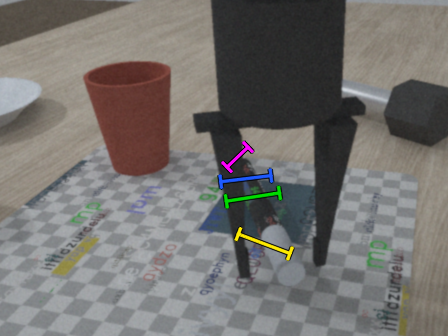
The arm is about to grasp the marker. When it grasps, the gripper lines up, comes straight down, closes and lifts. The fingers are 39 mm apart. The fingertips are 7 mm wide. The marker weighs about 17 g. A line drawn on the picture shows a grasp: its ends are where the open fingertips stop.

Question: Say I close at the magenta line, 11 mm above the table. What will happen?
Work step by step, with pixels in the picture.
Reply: Open fingertips: (227, 167) and (247, 147)
Way in: clear.
The fingers overlap it by 2 mm from their tips.
They only catch its edge, so the first finger pushes it aside.
Answer: A finger catches its edge, and pushes it aside.
